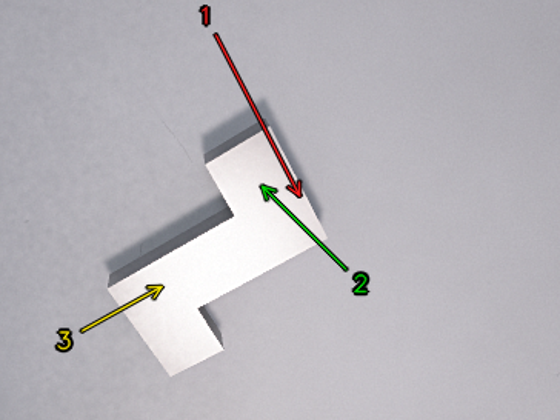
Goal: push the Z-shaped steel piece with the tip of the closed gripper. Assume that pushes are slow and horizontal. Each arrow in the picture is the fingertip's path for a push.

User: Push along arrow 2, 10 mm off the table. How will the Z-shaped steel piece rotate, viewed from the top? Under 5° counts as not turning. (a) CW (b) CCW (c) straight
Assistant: b
